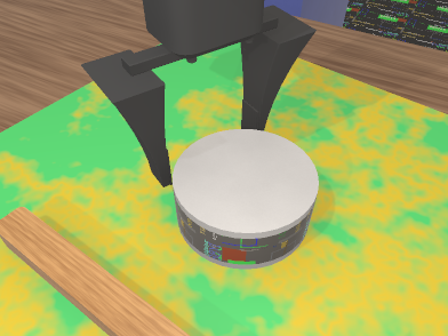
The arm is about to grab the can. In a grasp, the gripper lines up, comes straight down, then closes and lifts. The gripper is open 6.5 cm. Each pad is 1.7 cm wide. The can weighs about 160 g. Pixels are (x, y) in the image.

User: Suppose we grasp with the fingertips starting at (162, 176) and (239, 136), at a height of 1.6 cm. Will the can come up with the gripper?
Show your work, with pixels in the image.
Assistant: Way in: clear.
The fingers overlap it by 1.9 cm from their tips.
They meet a corner or a slope.
That's too steep for friction to hold.
Answer: No.
